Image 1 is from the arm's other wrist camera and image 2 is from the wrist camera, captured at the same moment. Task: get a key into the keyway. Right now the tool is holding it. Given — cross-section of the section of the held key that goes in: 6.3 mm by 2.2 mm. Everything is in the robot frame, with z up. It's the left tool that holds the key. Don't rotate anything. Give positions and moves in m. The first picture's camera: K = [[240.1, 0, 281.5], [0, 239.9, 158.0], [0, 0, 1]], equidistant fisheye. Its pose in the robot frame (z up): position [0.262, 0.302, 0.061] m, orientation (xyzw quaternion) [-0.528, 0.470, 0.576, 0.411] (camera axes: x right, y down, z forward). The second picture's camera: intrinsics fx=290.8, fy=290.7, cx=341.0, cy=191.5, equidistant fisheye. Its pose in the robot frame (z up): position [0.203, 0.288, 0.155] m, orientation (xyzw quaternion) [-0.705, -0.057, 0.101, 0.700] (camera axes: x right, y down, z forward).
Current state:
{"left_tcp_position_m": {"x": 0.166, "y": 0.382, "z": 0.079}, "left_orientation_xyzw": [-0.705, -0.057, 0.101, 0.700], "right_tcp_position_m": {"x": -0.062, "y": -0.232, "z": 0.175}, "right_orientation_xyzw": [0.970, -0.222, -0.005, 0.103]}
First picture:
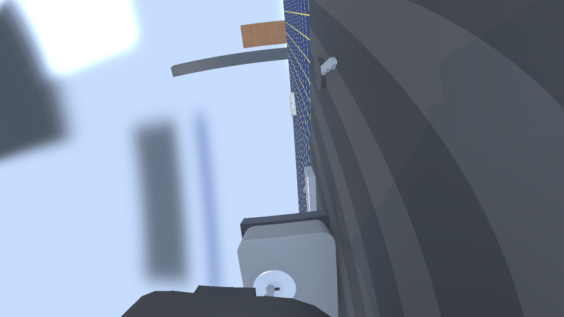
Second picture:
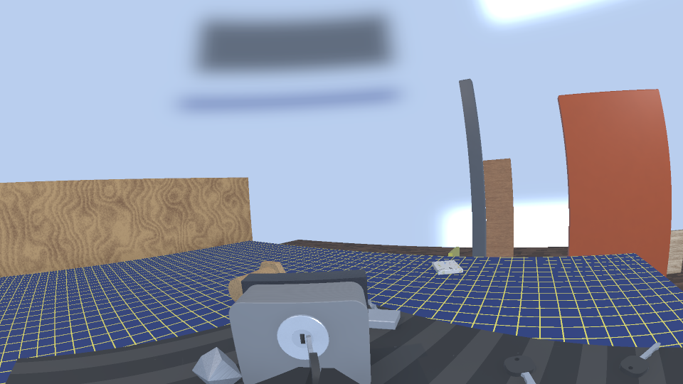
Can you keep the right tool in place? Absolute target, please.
{"x": -0.062, "y": -0.232, "z": 0.175}
